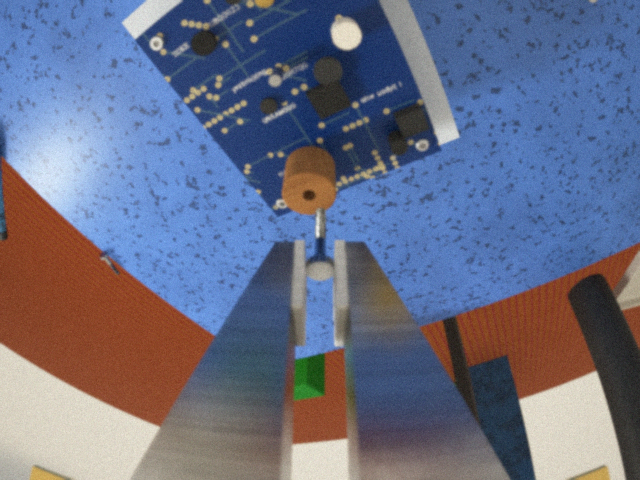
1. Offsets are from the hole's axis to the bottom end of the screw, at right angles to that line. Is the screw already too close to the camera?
No
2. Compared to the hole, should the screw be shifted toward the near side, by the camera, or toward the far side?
Toward the near side, 1 mm.
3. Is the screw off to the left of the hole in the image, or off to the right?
It's off to the right.
